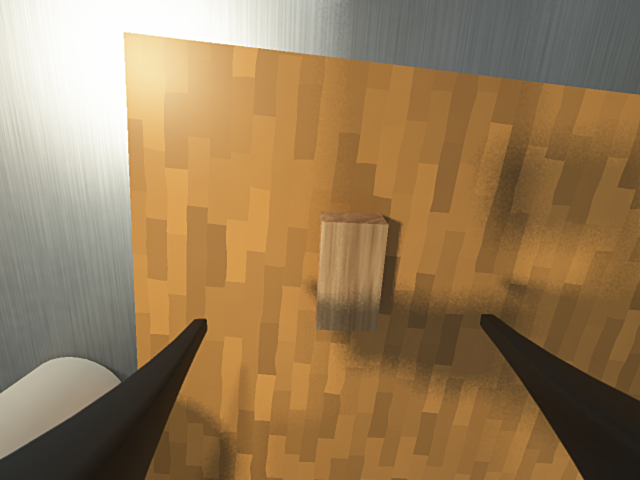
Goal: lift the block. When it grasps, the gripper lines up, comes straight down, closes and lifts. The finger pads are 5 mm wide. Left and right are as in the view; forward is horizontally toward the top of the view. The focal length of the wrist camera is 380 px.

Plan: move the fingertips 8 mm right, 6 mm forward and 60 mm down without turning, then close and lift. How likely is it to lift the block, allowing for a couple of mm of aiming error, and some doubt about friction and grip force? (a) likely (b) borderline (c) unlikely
a

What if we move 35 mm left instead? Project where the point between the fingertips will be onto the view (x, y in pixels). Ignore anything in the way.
[235, 322]

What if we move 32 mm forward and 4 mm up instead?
[347, 231]

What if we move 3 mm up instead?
[345, 326]

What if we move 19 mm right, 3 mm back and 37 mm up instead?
[440, 414]

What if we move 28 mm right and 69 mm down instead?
[390, 251]

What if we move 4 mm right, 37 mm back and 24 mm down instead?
[346, 372]

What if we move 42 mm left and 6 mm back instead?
[216, 339]
